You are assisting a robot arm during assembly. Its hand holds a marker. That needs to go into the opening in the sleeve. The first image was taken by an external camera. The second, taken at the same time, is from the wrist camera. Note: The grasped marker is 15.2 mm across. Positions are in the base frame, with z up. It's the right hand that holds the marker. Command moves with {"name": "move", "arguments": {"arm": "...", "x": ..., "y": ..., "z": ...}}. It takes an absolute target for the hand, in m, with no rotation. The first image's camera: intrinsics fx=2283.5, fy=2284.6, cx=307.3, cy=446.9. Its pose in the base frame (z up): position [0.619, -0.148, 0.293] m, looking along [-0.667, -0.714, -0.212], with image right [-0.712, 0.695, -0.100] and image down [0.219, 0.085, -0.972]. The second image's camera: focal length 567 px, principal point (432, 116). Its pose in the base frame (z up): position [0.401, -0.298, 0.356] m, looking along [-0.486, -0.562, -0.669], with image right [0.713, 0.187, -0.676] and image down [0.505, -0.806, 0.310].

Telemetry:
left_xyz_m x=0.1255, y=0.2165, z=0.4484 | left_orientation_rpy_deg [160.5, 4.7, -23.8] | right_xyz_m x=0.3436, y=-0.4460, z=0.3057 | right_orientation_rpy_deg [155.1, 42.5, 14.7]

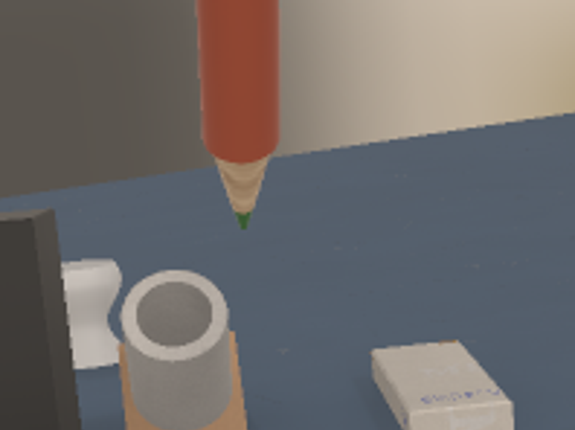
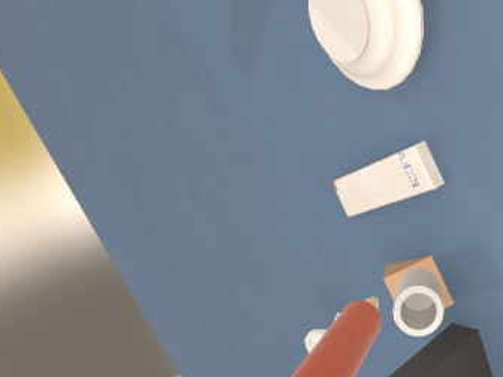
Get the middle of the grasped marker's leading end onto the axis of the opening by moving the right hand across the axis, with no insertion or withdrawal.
{"name": "move", "arguments": {"arm": "right", "x": 0.3606, "y": -0.4505, "z": 0.2970}}
